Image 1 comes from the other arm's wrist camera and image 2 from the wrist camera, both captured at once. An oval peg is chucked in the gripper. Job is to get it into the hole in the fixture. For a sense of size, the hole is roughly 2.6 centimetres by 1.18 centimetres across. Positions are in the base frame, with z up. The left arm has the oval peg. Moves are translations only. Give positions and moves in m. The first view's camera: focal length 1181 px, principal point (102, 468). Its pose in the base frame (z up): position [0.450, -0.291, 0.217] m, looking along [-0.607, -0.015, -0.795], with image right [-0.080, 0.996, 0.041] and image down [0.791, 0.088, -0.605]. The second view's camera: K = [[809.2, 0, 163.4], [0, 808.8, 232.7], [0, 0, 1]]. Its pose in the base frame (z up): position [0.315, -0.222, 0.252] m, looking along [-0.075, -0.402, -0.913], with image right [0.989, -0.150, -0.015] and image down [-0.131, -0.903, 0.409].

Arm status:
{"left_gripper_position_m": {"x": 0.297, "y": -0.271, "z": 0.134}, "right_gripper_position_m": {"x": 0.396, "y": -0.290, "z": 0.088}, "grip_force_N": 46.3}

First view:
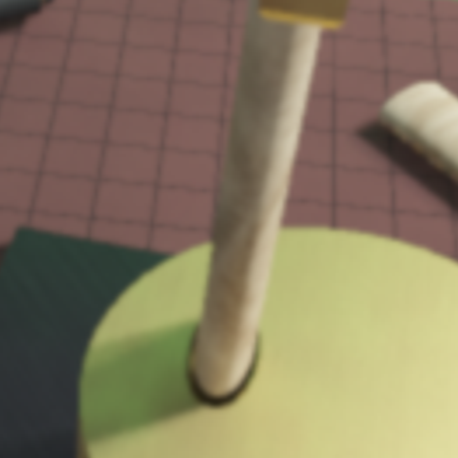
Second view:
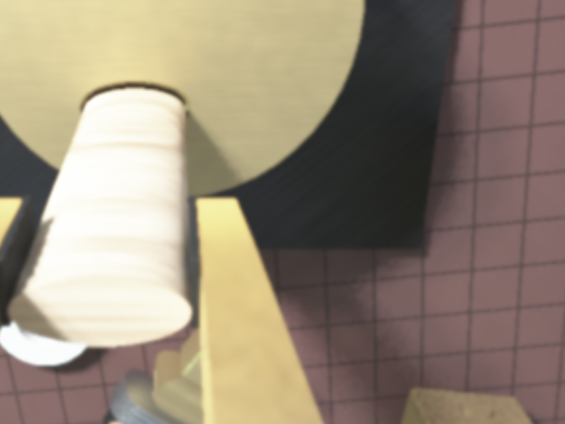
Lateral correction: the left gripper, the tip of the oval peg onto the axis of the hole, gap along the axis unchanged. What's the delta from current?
{"x": 0.000, "y": 0.000, "z": 0.000}
